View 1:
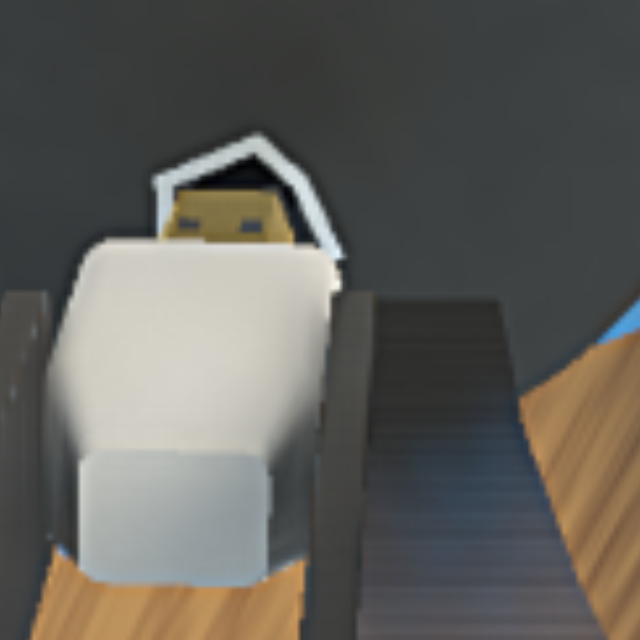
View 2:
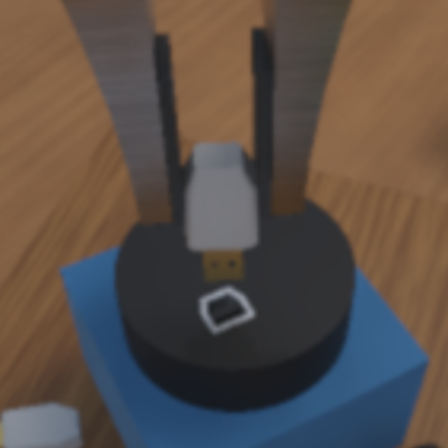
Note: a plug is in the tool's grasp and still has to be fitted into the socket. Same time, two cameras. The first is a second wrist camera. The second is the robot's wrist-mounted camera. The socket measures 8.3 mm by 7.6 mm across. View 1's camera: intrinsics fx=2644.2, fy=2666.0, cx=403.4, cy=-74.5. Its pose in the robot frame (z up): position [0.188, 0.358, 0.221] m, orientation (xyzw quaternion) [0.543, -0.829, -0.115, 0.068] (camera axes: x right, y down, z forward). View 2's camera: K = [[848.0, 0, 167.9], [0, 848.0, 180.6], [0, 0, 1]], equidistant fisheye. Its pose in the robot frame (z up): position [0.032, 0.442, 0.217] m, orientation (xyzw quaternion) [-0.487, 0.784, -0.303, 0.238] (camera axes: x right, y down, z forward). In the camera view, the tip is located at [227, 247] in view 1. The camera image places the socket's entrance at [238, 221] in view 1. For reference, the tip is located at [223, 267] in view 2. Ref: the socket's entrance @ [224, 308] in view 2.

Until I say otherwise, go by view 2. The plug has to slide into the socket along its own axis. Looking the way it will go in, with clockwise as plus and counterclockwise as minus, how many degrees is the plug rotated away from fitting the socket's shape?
+25°
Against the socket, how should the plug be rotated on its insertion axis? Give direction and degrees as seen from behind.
Anticlockwise 25°
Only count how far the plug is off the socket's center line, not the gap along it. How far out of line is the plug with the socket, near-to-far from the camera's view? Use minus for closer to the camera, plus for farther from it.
+2.8 mm
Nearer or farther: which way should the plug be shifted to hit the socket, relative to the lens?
Nearer
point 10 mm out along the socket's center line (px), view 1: [226, 283]
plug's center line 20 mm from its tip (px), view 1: [198, 394]
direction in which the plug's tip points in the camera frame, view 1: [0.01, -0.26, 0.96]
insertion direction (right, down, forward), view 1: [0.01, -0.26, 0.96]
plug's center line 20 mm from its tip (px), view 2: [220, 204]
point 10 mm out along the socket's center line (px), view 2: [223, 281]
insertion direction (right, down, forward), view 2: [0.08, 0.71, 0.70]
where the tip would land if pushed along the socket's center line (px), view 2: [224, 298]
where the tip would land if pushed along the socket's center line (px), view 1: [240, 179]
